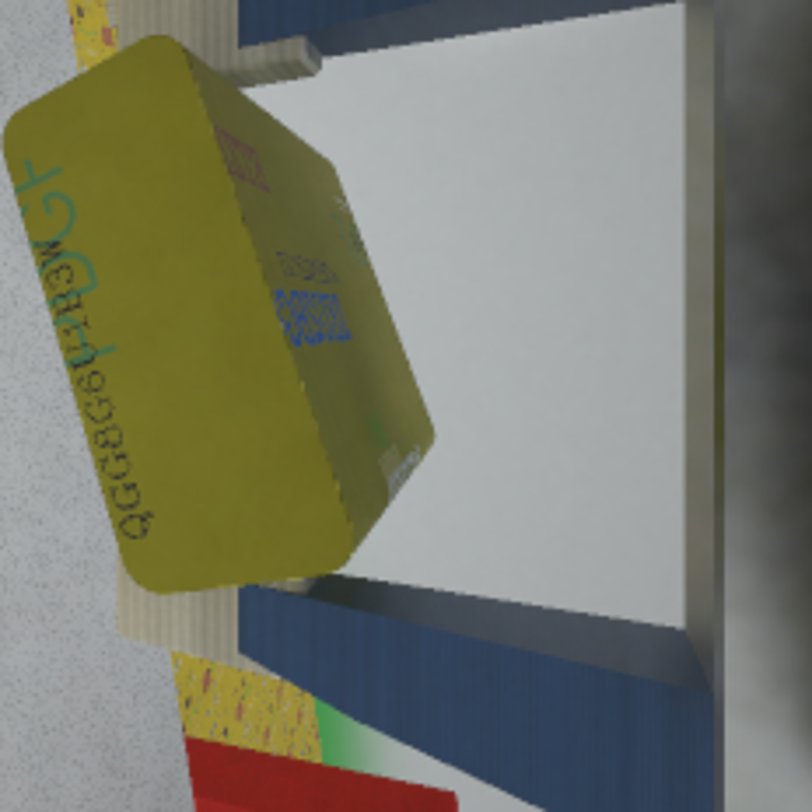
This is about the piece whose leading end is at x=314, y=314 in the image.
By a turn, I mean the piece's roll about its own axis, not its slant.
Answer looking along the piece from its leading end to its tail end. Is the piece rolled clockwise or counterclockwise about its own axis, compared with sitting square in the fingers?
clockwise
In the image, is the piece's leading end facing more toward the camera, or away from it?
away
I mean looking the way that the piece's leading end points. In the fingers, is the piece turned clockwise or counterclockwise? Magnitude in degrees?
counterclockwise, 18°
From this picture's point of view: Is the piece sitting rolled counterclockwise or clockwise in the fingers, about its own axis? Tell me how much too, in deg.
counterclockwise, 18°
